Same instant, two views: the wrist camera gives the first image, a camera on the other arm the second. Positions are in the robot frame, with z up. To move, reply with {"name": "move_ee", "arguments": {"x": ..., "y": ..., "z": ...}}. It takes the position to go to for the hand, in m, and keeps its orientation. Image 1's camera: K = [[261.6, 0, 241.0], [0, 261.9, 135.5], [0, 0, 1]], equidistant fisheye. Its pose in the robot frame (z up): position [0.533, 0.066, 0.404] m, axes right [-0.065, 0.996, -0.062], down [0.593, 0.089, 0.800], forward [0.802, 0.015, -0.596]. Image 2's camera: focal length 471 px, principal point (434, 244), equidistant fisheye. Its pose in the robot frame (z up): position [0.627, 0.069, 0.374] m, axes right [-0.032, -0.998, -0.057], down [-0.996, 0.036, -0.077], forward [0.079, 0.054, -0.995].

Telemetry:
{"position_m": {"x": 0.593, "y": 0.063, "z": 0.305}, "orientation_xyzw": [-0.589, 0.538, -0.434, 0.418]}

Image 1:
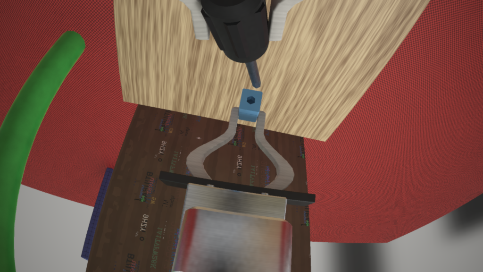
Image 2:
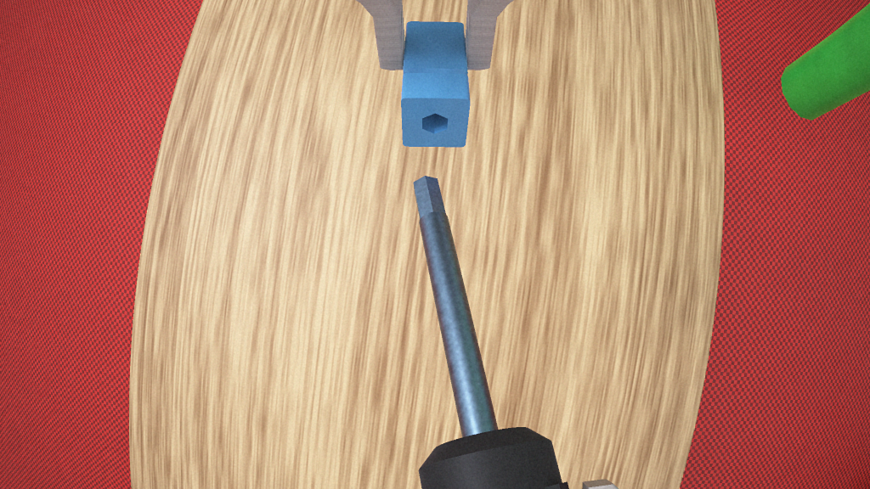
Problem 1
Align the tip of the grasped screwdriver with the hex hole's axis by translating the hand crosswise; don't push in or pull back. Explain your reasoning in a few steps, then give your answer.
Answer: Now at {"x": 0.593, "y": 0.063, "z": 0.305}
Move by {"x": 0.003, "y": -0.003, "z": 0.007}
x: 0.593 + 0.003 = 0.596
y: 0.063 - 0.003 = 0.060
z: 0.305 + 0.007 = 0.312
So: {"name": "move_ee", "arguments": {"x": 0.596, "y": 0.060, "z": 0.312}}
